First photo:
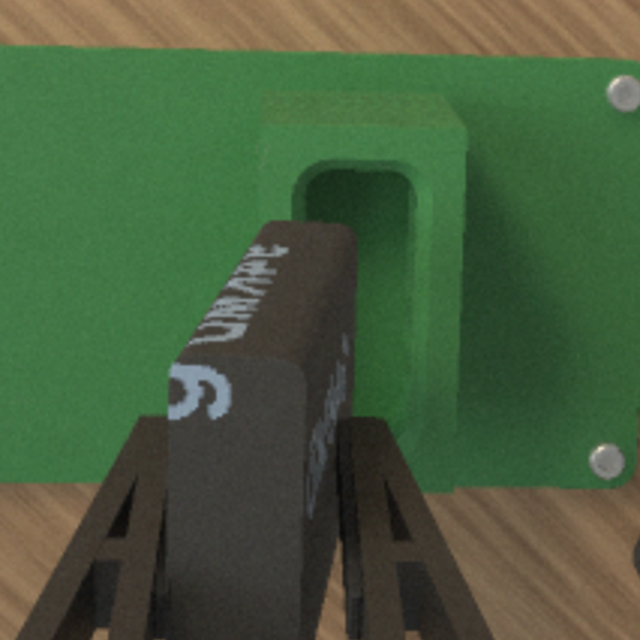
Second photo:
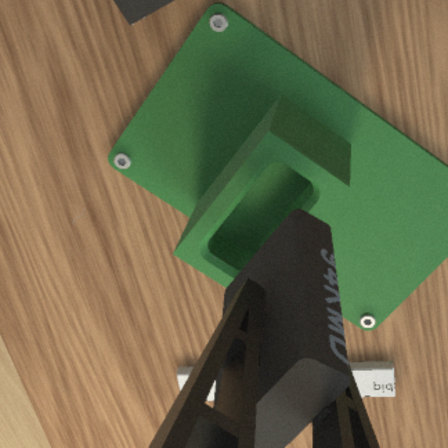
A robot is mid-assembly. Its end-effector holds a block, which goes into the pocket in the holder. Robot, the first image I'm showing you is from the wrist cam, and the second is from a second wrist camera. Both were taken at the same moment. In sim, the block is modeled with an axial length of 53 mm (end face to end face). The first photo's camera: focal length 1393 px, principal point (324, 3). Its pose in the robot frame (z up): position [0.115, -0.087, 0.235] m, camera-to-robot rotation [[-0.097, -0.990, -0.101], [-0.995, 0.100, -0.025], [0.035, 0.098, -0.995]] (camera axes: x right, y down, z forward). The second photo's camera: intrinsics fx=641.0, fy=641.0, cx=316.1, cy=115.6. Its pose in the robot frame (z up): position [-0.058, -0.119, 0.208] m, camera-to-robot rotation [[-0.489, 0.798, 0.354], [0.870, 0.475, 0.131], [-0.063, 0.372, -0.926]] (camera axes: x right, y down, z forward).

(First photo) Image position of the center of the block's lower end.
(304, 361)
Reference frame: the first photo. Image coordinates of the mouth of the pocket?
(358, 312)
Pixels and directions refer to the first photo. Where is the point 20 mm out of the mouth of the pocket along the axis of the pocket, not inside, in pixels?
(367, 360)
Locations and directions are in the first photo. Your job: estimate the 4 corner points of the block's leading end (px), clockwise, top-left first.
(258, 218), (358, 224), (350, 502), (252, 494)
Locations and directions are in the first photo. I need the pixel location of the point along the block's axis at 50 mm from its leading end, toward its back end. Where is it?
(239, 533)
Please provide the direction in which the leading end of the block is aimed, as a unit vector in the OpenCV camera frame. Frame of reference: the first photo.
[0.12, -0.09, 0.99]
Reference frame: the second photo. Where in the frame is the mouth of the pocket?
(258, 221)
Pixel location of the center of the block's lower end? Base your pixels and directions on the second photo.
(276, 261)
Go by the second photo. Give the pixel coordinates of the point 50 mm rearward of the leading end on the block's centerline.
(277, 408)
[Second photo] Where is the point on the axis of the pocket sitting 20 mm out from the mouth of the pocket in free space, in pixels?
(247, 258)
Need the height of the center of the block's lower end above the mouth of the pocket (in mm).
16.0 mm
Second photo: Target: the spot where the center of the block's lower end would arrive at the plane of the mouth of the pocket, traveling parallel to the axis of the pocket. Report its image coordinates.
(282, 232)
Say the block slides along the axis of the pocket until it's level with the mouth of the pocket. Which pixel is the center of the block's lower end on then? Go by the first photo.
(302, 323)
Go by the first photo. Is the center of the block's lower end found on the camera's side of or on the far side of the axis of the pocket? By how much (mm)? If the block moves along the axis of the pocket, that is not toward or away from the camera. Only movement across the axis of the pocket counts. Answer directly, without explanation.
Far side, 0.5 mm
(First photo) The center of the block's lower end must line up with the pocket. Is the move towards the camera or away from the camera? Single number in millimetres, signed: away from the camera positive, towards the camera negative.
-0.5
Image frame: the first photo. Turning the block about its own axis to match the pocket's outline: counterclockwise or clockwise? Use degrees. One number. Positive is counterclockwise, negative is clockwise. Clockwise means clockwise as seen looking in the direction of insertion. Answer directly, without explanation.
0
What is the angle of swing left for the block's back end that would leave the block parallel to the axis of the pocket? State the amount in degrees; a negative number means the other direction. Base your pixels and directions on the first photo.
-9
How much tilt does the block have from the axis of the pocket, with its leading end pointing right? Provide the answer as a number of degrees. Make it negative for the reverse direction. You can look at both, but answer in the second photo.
-8
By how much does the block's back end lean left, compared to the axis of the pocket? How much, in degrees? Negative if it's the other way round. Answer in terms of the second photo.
-8
